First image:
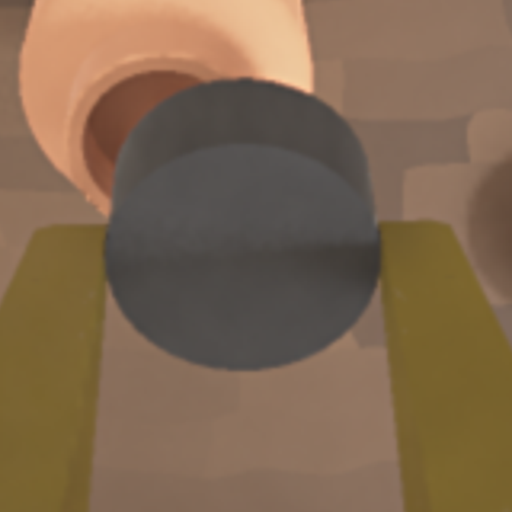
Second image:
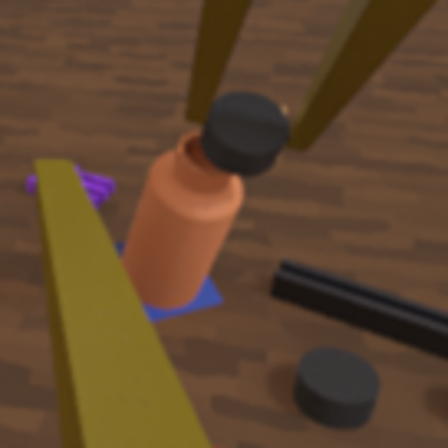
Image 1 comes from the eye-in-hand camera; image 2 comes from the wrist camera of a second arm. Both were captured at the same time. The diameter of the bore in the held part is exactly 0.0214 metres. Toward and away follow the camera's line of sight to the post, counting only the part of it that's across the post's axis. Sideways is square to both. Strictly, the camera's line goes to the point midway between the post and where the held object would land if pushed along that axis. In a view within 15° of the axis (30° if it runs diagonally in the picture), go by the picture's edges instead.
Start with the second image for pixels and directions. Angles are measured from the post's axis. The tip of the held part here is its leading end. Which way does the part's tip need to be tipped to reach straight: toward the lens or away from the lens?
Toward the lens, by 6°.
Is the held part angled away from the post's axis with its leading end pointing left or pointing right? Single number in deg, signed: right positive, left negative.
0
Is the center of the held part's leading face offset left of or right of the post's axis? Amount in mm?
Right, 8.0 mm
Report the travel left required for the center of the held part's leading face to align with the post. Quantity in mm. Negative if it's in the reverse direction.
+8.0
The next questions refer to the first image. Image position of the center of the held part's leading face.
(242, 189)
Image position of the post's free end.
(163, 146)
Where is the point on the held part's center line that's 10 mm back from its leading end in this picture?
(243, 246)
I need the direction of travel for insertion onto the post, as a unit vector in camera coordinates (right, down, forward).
[-0.03, -0.46, 0.89]
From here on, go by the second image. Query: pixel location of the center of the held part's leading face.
(238, 146)
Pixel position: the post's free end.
(208, 152)
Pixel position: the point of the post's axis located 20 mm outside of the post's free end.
(225, 110)
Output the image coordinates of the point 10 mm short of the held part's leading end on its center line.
(246, 127)
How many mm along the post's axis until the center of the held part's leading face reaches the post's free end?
7.8 mm
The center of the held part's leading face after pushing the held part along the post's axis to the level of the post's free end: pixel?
(231, 161)
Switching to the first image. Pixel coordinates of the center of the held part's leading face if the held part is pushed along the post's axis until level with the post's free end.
(240, 156)
